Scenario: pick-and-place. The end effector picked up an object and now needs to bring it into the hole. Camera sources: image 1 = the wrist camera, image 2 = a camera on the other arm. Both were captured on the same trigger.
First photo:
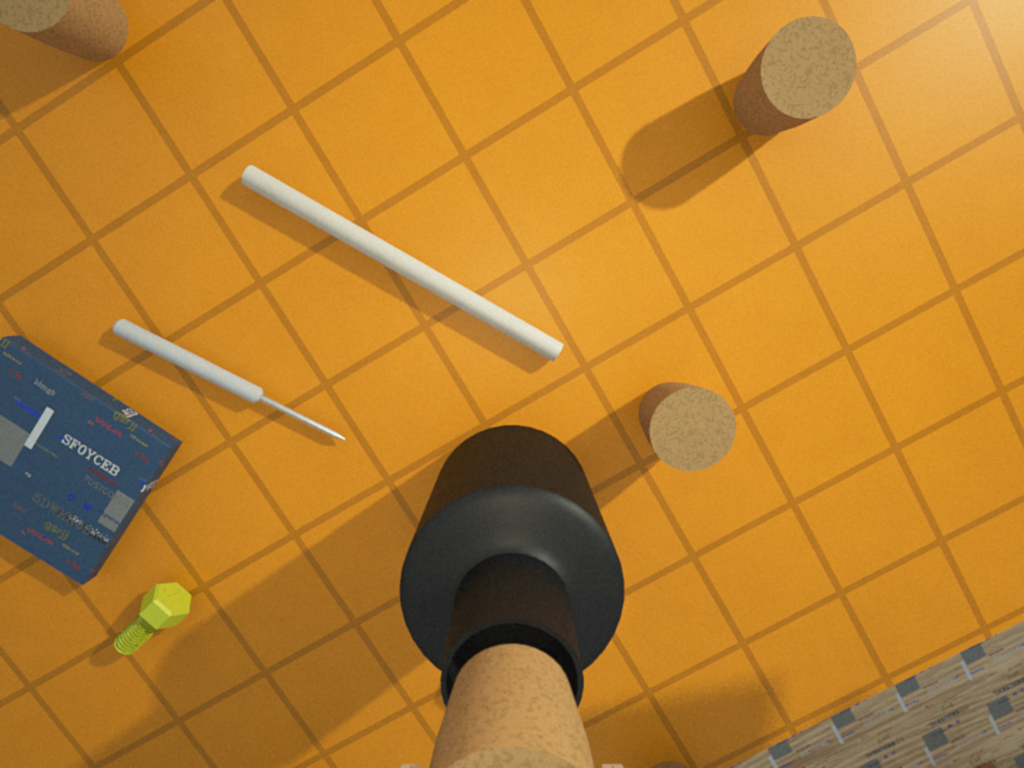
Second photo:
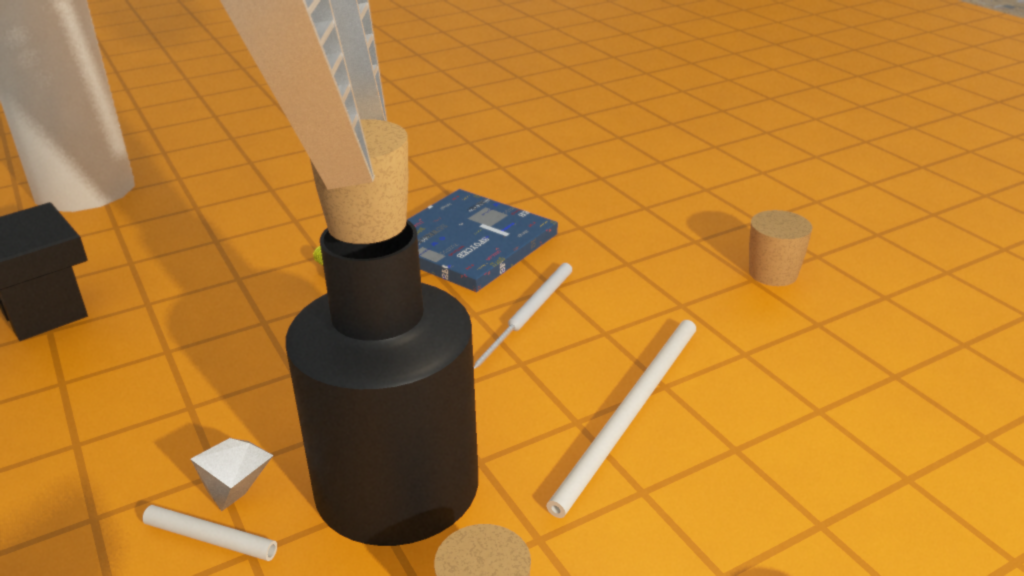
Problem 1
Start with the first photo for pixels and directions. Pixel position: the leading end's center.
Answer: (511, 698)
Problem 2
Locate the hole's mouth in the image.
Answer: (512, 683)
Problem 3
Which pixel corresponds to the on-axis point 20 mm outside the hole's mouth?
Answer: (512, 757)
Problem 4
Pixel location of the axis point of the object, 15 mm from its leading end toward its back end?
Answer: (511, 755)
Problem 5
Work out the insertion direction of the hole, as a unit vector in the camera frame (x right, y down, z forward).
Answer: [0.00, -0.16, 0.99]
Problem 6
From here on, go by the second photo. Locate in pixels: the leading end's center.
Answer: (367, 224)
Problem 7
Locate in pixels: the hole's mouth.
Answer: (368, 235)
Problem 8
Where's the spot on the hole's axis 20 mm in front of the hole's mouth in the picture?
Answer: (362, 181)
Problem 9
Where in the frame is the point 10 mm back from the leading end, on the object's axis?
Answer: (364, 196)
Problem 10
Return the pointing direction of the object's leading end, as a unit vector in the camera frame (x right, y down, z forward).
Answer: [0.01, 0.84, 0.55]
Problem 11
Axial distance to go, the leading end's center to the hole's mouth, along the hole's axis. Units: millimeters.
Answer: 4 mm
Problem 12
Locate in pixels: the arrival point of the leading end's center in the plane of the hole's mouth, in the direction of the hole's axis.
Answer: (368, 235)
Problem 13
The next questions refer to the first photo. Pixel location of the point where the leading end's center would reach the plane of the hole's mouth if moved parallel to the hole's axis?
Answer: (511, 684)
